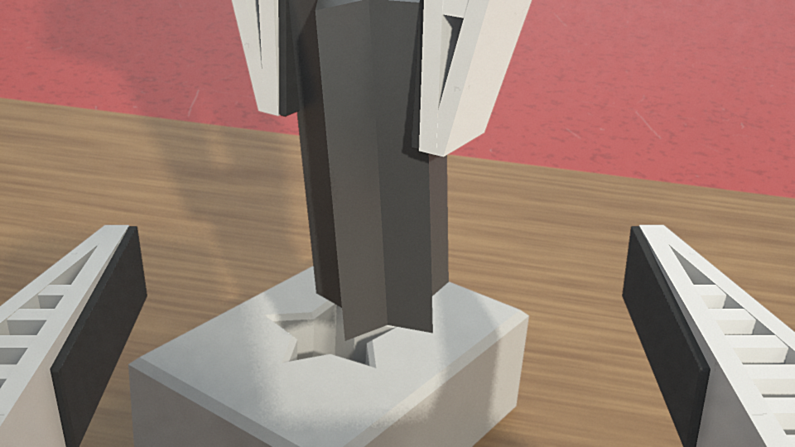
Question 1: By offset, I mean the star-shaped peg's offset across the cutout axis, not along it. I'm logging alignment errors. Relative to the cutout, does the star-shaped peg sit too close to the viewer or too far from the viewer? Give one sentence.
It sits too close to the viewer.

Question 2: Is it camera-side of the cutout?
Yes.

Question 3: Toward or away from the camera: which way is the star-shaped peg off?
Toward the camera

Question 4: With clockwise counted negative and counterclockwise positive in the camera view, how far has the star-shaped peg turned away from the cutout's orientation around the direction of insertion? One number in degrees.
+5.5°

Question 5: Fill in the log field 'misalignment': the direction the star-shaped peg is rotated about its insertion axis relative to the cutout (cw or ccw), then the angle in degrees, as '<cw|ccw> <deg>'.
ccw 5.5

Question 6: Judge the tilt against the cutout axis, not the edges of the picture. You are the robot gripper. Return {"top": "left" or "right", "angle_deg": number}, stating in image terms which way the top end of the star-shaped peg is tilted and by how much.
{"top": "left", "angle_deg": 6.0}

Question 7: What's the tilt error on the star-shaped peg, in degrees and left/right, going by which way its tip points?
6.0° right

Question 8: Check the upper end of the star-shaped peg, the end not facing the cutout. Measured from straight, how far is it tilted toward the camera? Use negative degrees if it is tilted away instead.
7.1°

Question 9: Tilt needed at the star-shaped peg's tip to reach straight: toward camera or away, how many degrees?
Toward, 7.1°

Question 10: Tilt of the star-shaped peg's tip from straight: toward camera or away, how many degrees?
Away, 7.1°

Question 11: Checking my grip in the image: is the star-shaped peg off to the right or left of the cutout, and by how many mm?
Right, 8 mm
